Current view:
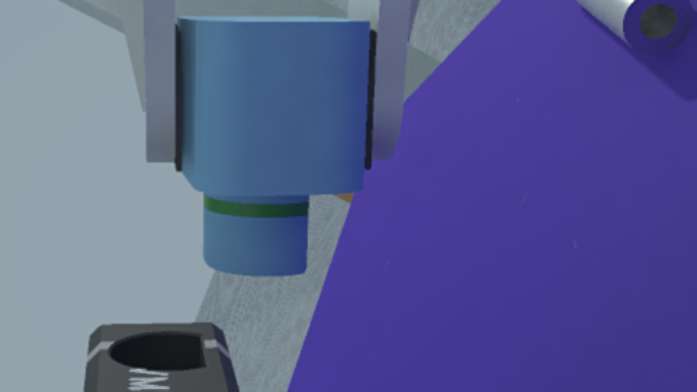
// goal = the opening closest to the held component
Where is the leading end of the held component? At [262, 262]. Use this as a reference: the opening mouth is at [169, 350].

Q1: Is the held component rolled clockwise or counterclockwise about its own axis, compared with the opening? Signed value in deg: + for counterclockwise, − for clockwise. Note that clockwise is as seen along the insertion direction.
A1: +4
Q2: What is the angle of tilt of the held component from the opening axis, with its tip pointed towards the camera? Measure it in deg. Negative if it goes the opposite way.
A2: +1
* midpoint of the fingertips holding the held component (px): [265, 157]
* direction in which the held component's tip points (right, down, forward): [0.00, 0.98, 0.22]
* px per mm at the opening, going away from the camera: 1.9
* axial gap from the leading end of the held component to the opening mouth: 15.5 mm
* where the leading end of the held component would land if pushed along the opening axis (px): [261, 349]
